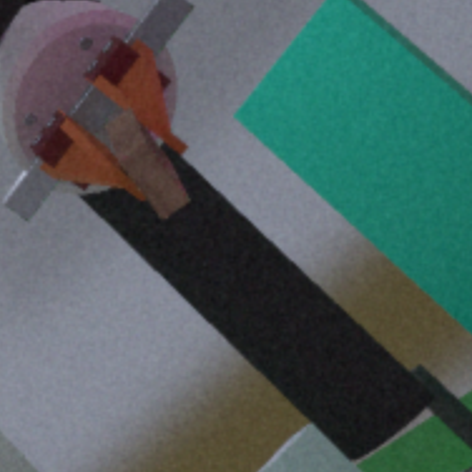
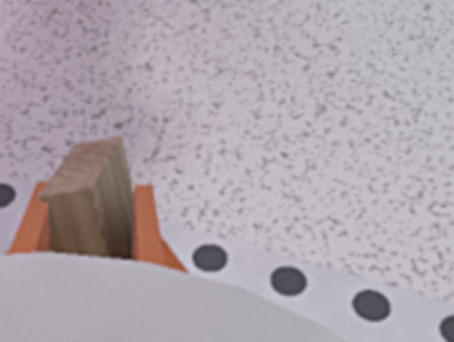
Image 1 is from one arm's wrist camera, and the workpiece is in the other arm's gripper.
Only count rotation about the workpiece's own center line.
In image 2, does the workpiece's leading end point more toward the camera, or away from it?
Away
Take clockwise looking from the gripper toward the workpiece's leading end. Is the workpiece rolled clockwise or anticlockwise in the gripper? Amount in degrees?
13° anticlockwise
